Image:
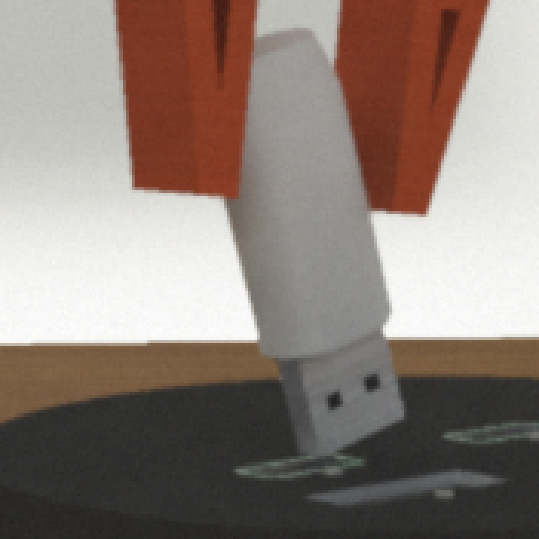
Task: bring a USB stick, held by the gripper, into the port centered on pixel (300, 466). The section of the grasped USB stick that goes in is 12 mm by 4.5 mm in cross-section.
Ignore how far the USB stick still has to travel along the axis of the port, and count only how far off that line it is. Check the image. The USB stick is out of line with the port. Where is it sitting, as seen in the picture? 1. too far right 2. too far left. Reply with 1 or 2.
1
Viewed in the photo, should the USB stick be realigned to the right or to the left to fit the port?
Left
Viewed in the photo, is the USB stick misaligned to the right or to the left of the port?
Right
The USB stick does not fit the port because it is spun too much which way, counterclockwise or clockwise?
clockwise
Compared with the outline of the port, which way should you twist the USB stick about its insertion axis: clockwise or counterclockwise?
Twist it counterclockwise.
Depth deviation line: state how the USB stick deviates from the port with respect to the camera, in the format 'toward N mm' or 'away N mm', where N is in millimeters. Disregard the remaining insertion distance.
away 4 mm
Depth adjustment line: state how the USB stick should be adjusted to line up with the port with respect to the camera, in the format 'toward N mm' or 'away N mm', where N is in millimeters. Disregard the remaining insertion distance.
toward 4 mm
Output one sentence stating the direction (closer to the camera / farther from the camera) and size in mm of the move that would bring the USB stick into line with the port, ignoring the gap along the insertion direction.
Move it 4 mm closer to the camera.
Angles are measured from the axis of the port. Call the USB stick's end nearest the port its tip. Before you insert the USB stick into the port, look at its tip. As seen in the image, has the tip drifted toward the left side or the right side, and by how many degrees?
The right side, 13 degrees
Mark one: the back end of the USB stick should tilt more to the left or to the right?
right
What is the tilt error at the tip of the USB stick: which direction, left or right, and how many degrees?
Right, 13°
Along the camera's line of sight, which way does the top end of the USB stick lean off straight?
Toward the camera
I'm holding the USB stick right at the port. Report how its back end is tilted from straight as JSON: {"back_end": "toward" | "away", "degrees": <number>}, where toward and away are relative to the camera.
{"back_end": "toward", "degrees": 11}
